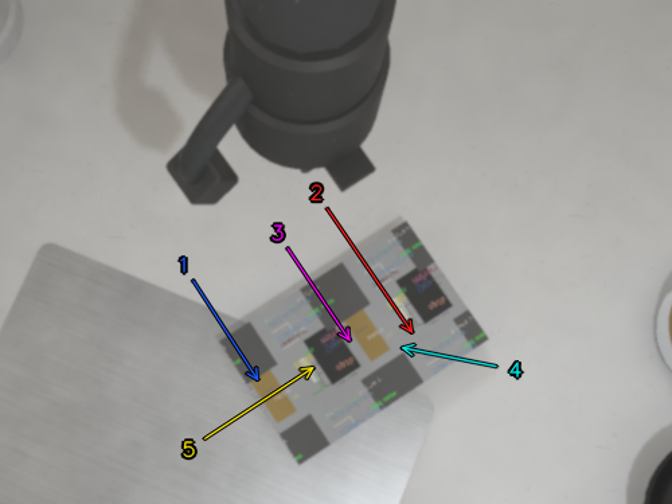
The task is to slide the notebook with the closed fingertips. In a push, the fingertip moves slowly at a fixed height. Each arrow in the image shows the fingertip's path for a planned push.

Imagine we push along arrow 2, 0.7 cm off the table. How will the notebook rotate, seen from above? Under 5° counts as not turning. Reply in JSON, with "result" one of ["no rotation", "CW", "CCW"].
{"result": "CW"}
